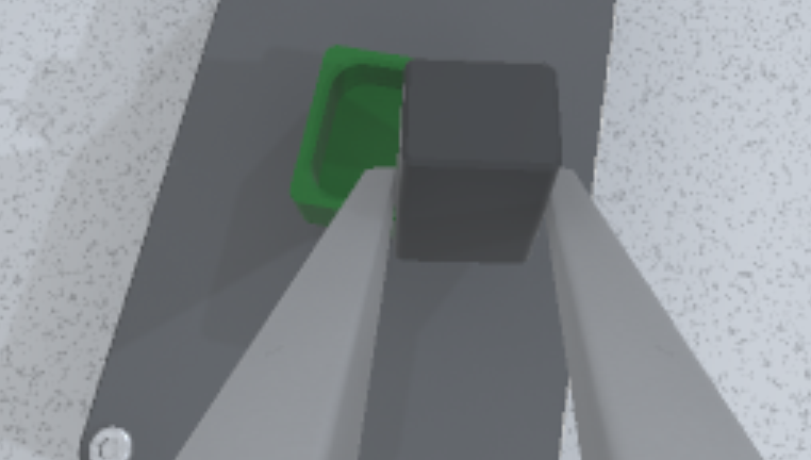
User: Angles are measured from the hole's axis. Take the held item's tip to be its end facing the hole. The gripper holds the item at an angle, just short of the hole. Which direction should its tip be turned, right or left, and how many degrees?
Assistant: Right, 6 degrees
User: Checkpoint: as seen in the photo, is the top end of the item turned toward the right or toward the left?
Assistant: right
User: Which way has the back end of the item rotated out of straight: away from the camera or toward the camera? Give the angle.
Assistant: Away from the camera, 9°
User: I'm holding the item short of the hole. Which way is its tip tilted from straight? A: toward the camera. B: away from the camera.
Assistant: A
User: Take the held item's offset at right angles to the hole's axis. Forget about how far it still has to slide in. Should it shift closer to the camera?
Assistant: No
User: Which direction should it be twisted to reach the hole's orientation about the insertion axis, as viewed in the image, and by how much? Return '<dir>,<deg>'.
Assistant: clockwise,10
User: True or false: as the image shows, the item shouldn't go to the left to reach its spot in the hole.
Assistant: False
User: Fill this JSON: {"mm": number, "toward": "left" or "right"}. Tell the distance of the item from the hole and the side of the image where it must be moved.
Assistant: {"mm": 8, "toward": "left"}
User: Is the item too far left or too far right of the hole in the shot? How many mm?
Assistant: Right, 8 mm
